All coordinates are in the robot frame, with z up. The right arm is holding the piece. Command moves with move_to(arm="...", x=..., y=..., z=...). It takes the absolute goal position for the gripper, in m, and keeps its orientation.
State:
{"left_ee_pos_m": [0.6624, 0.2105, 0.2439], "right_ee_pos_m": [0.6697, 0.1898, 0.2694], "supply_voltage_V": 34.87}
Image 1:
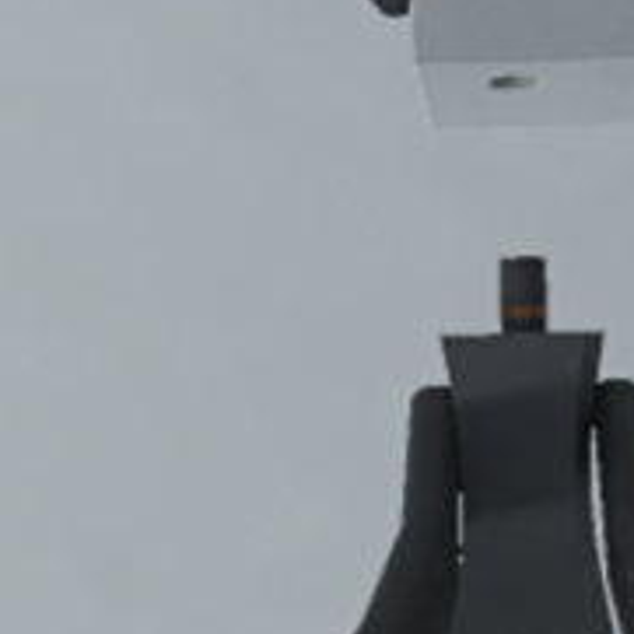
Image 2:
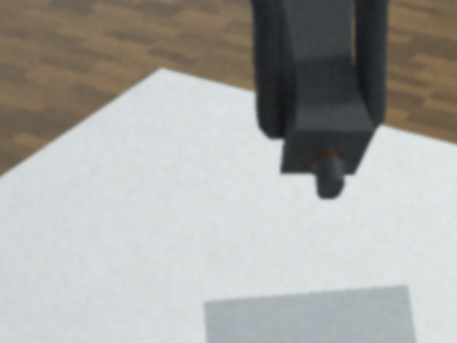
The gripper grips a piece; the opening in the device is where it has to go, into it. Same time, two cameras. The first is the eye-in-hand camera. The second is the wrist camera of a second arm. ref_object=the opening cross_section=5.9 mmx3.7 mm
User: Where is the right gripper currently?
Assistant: [0.6697, 0.1898, 0.2694]

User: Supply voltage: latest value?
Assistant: 34.87 V
